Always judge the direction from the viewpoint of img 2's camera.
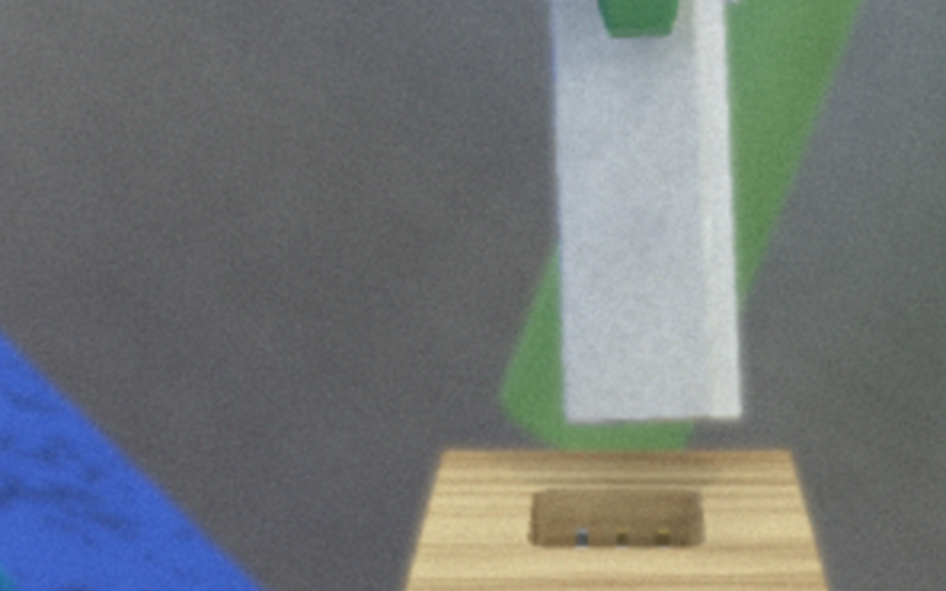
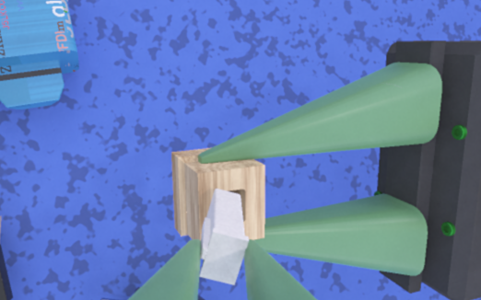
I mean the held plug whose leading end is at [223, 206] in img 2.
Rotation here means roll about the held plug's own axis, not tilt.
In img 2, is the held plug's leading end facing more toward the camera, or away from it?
away
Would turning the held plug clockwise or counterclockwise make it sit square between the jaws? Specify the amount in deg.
counterclockwise, 15.7°
